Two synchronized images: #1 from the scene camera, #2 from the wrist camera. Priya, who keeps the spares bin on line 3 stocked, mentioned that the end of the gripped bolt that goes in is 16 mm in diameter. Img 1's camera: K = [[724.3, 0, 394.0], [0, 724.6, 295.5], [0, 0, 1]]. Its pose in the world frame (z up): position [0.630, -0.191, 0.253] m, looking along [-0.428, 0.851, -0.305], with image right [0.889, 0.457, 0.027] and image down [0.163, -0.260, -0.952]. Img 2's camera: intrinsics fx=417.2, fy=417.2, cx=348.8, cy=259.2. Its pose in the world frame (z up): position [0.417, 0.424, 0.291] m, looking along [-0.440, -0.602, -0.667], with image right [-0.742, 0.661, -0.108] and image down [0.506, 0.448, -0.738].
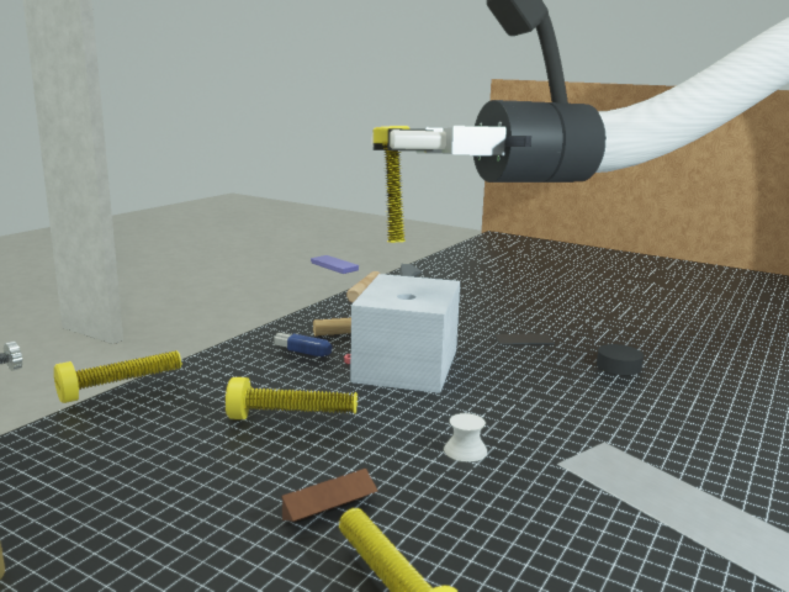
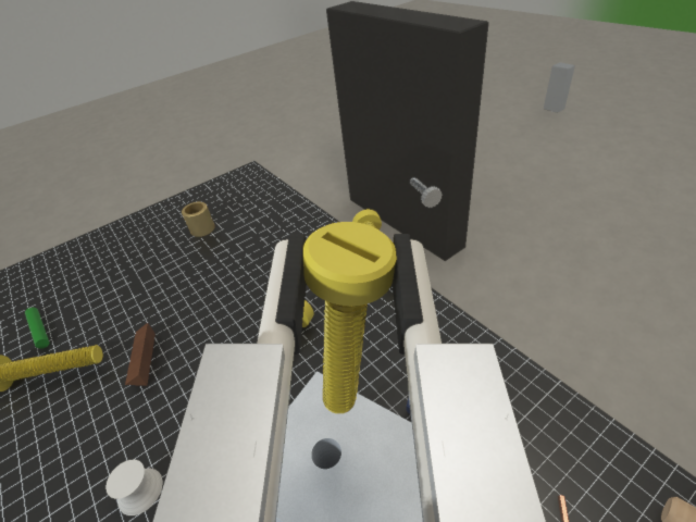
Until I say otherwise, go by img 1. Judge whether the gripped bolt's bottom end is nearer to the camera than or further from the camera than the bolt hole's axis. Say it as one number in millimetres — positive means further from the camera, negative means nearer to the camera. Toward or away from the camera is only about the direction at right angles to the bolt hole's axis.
9
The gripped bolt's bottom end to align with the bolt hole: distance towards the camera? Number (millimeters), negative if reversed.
9
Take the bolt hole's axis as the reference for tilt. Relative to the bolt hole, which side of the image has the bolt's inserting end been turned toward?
Right
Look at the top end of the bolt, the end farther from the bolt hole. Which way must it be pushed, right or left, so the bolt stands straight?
Right
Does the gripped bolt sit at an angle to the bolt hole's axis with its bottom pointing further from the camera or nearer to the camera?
nearer
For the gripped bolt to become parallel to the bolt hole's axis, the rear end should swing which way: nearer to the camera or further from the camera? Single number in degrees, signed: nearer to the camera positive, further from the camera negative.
8
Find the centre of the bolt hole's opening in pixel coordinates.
[406, 296]
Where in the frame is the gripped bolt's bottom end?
[396, 241]
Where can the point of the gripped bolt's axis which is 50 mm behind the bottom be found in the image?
[393, 180]
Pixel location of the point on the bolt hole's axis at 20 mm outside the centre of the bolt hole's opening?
[407, 273]
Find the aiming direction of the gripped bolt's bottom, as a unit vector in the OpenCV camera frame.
[0.05, 0.99, 0.16]
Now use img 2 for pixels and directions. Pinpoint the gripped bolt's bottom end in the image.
[339, 399]
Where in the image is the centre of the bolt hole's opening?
[326, 453]
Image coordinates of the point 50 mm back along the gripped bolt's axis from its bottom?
[344, 331]
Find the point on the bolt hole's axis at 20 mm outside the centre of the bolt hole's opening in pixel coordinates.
[320, 436]
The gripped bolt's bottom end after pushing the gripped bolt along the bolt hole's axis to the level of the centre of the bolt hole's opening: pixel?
[349, 441]
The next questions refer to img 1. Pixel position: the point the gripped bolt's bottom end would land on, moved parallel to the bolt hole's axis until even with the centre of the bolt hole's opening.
[394, 293]
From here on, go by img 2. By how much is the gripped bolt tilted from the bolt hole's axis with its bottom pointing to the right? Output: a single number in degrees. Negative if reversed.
-9
